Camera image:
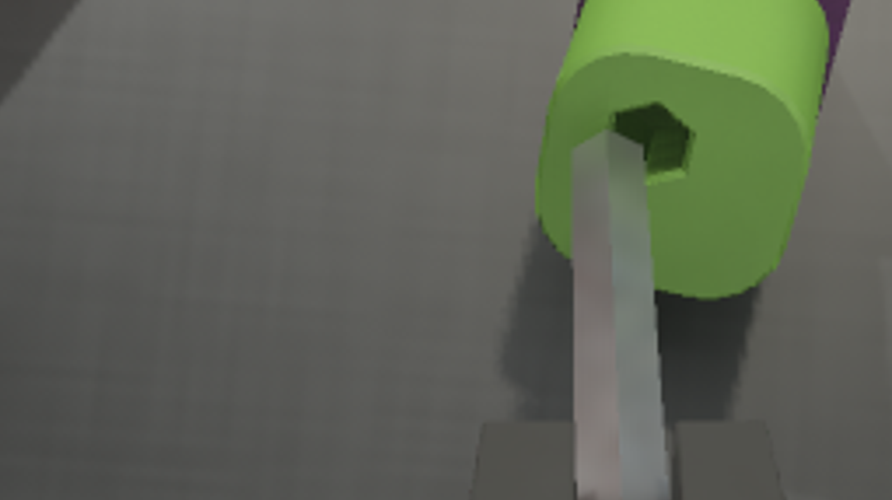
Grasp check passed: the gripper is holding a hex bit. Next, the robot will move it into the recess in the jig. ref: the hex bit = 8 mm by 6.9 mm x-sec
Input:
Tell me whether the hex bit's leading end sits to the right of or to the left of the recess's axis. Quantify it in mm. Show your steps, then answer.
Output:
Tip at (608, 164), recess at (648, 144)
Gap along the axis ≈ 1.9 mm
Pushed straight in, it lands at (611, 154)
Its miss has a component of 32.8 px to the left
Scale that way ≈ 10.33 px/mm
Offset = 32.8 / 10.33 = 3.2 mm
Answer: 3.2 mm left

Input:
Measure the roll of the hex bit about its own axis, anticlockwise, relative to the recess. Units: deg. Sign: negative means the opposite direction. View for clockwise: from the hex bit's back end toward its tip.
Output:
+13

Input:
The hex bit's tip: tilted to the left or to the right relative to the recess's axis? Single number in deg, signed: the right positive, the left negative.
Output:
-9

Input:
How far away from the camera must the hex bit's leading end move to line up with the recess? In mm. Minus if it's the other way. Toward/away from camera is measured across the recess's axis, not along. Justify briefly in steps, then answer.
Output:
Tip at (608, 164), recess at (648, 144)
Gap along the axis ≈ 1.9 mm
Pushed straight in, it lands at (611, 154)
Its miss has a component of 20.1 px further from the camera
Scale that way ≈ 8.92 px/mm
Offset = 20.1 / 8.92 = 2.3 mm
Answer: -2.3

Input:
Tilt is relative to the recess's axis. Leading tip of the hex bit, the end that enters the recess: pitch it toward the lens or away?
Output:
Toward the lens

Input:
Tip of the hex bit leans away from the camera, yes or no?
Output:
Yes

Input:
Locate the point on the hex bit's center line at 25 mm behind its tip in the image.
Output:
(613, 299)
